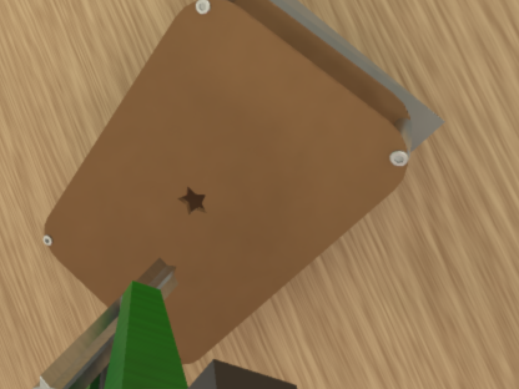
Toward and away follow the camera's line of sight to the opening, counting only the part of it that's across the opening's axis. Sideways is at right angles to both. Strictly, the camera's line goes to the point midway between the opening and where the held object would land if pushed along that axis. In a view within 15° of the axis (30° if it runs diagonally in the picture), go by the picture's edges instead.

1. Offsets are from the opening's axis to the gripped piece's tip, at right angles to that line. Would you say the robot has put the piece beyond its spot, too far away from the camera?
Yes
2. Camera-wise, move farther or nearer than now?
Nearer
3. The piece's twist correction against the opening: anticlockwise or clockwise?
The twist correction is clockwise.
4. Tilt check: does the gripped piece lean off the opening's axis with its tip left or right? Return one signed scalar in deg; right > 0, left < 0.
+5.0
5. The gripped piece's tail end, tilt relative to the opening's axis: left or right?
Left
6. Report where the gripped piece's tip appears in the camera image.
(166, 271)
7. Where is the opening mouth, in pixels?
(193, 201)
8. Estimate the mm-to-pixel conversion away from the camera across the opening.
2.4
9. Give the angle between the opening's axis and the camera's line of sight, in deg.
36.3°
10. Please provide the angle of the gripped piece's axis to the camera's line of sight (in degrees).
45.0°
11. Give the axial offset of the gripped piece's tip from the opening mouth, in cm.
2.73 cm
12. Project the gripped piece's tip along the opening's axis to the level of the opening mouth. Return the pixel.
(200, 225)
